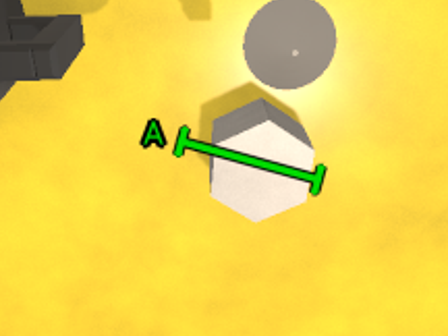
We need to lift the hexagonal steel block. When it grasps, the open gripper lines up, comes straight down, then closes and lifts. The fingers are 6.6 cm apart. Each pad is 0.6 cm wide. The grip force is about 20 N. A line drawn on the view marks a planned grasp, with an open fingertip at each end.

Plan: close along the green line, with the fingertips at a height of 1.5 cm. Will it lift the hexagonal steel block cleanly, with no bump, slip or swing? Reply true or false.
true
